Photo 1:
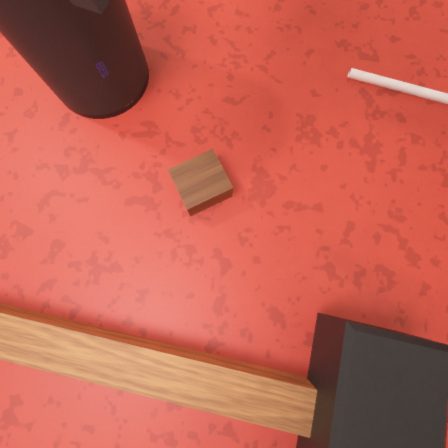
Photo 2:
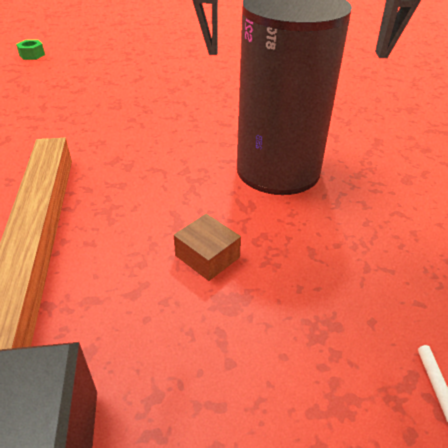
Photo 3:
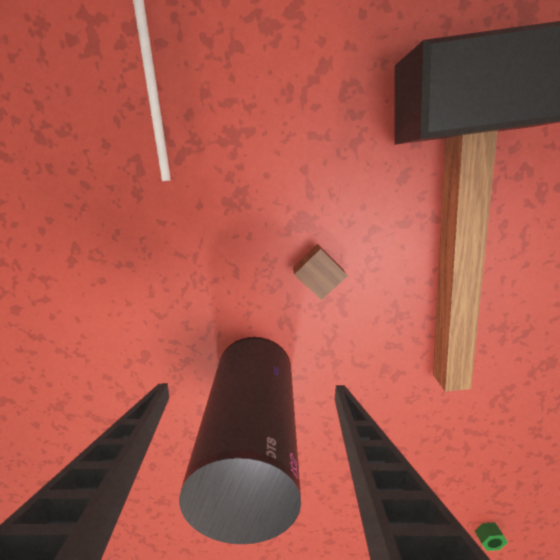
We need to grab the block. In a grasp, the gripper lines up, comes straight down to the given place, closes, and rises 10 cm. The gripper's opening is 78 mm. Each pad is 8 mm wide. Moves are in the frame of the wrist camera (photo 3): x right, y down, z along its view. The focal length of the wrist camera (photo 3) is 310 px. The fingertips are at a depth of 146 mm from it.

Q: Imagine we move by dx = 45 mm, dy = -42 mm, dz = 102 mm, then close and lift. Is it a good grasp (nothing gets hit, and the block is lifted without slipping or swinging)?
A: No
